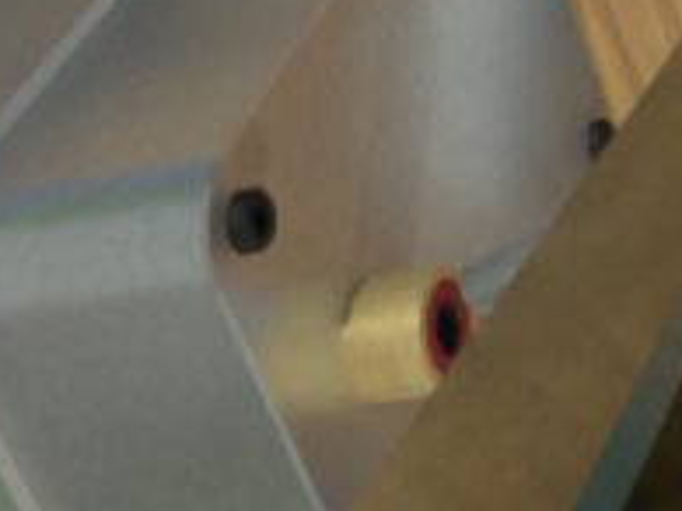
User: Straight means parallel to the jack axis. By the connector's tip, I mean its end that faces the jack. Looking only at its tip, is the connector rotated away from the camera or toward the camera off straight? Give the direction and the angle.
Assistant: Away from the camera, 11°

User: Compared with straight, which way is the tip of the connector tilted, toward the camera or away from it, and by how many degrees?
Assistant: Away from the camera, 11°

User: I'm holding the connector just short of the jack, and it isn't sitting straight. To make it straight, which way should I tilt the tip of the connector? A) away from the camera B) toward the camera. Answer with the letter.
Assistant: B

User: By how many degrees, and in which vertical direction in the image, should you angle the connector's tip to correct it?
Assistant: 17° up

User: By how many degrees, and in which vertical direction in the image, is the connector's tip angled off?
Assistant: 17° down

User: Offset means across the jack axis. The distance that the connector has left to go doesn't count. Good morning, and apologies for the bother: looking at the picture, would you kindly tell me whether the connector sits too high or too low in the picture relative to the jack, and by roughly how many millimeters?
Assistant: Too high, by 2 mm

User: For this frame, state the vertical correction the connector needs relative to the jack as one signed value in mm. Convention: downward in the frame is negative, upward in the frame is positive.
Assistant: -2 mm

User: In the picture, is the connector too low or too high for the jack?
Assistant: It's too high in the picture.
